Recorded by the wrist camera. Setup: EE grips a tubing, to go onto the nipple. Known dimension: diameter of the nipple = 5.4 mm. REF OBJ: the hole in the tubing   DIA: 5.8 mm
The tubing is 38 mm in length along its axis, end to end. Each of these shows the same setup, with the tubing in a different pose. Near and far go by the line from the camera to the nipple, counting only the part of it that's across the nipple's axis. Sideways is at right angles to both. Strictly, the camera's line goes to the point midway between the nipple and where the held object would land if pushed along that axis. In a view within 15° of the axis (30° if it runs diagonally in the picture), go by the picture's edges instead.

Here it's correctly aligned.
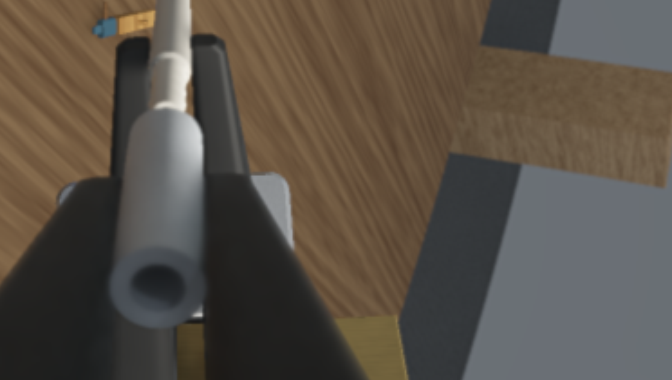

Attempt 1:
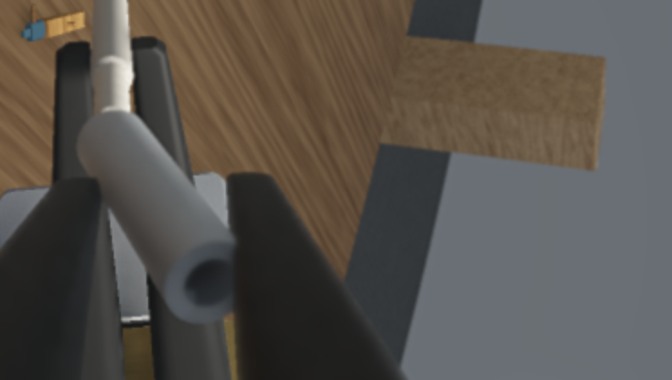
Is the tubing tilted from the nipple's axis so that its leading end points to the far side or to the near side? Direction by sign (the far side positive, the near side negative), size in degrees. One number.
0
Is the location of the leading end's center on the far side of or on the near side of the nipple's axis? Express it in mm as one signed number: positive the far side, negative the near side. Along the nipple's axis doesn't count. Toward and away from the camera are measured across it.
0.0
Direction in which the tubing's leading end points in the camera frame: [-0.33, -0.44, 0.83]

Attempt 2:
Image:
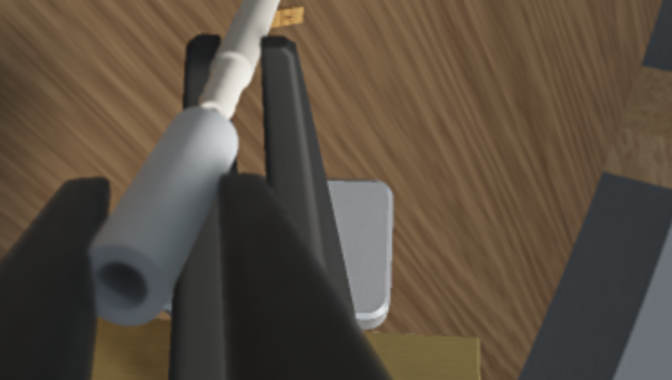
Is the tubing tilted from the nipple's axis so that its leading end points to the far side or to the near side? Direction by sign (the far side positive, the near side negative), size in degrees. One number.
-1
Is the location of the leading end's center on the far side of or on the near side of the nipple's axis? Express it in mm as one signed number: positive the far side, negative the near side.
+0.1
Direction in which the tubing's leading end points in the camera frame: [0.24, -0.46, 0.86]
